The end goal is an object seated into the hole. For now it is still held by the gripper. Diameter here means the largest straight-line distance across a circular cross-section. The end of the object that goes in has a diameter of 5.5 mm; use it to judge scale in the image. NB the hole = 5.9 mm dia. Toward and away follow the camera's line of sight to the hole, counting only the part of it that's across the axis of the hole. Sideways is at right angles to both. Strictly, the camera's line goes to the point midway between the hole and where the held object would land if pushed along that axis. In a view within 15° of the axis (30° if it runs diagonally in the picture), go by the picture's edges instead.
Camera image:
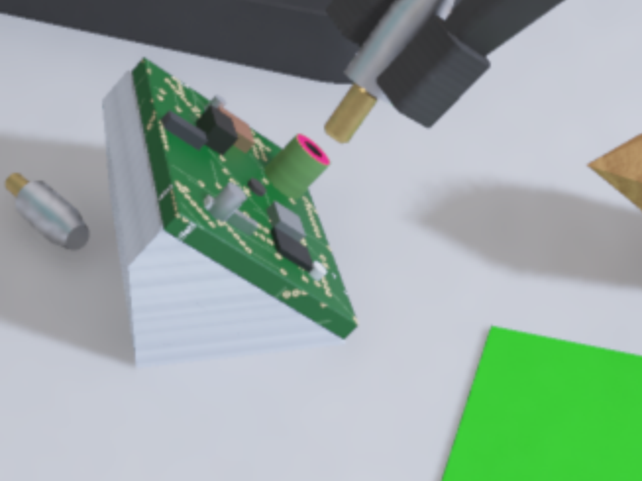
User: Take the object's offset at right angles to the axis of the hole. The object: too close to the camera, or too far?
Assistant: Too close
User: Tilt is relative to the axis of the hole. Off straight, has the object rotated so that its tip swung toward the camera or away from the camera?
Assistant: Toward the camera
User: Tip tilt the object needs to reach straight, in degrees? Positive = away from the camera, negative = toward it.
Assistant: +8°
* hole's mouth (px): (313, 149)
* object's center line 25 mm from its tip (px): (413, 24)
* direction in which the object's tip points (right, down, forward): [-0.55, 0.82, 0.18]
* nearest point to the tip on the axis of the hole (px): (395, 62)
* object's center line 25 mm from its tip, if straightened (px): (427, 38)
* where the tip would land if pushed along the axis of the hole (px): (228, 249)
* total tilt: 11 degrees
